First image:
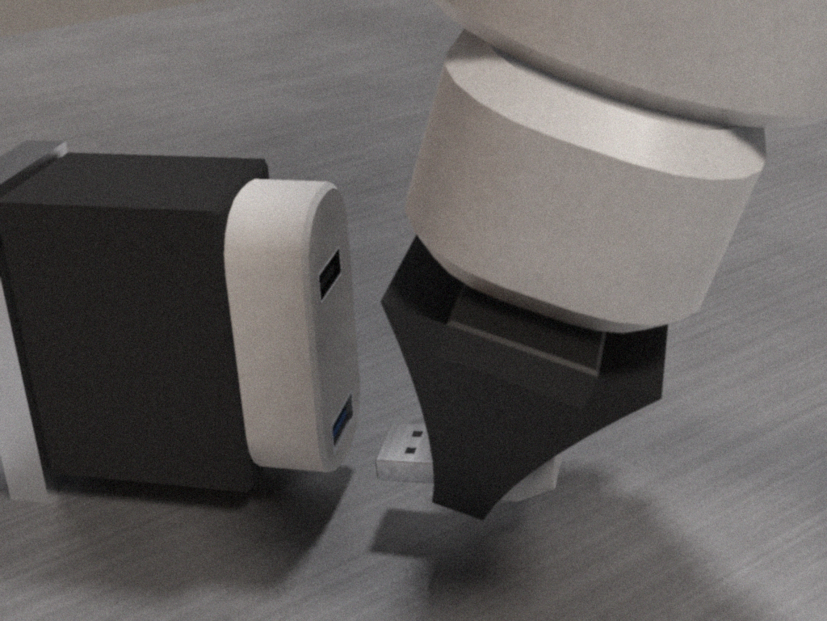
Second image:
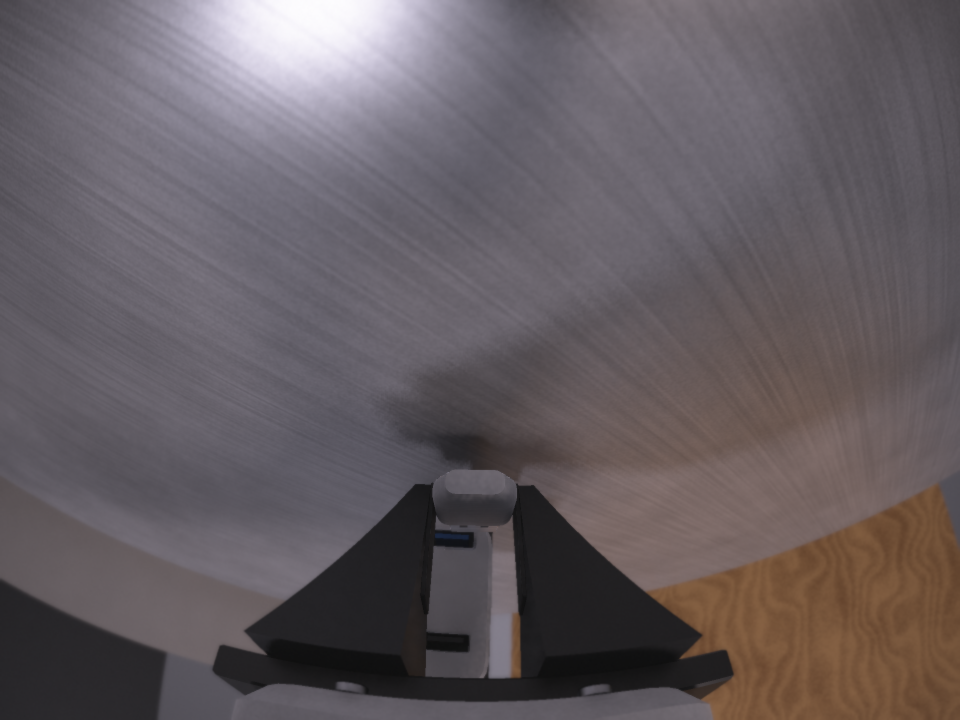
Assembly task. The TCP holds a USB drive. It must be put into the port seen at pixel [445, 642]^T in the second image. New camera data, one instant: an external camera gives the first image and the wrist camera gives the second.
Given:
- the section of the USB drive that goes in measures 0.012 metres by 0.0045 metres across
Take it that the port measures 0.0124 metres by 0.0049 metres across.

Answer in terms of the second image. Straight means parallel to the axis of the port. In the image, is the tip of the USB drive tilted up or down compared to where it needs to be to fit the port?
up

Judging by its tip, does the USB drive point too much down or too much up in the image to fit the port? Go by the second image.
up

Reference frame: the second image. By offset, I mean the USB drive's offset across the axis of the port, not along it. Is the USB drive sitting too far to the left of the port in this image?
No

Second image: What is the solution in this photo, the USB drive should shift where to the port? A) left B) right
A

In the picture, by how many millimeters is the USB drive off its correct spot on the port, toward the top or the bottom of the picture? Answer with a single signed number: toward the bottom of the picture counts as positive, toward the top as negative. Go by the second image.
-31.3 mm

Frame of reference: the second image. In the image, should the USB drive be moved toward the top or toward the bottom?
Bottom

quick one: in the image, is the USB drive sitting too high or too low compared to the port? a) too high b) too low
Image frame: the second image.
a
